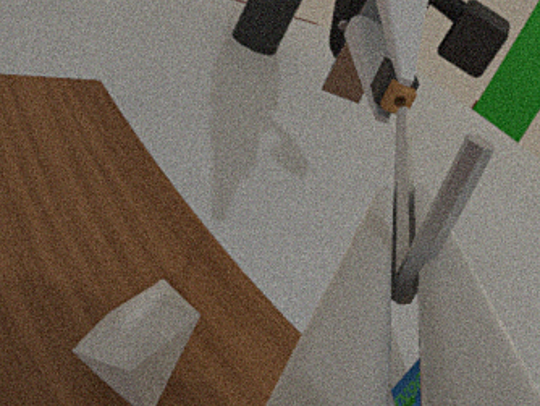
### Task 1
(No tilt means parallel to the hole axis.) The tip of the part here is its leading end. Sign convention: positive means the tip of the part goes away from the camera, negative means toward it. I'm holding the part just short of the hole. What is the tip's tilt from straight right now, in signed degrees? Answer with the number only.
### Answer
7

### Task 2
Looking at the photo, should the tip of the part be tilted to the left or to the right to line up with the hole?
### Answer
To the left.

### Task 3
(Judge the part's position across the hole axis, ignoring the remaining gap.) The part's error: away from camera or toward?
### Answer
Toward the camera.

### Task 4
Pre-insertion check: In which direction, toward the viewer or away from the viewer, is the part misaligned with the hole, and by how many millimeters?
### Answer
Toward the viewer, 4.5 mm
